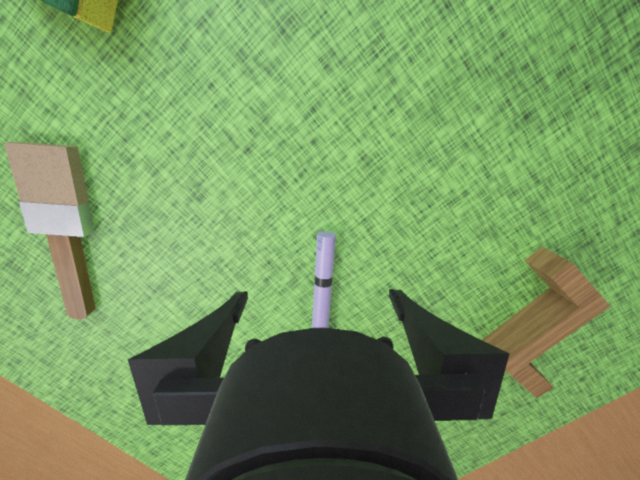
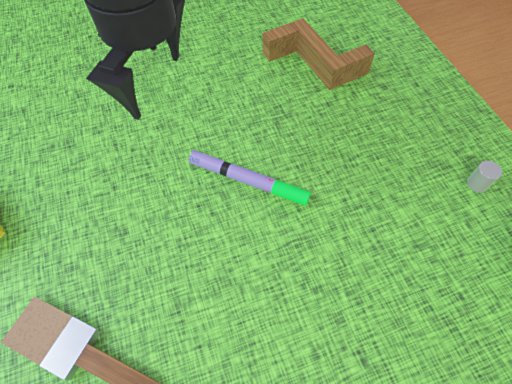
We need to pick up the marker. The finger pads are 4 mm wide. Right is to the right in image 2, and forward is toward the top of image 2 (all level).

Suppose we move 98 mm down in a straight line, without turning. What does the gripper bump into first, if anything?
Nothing
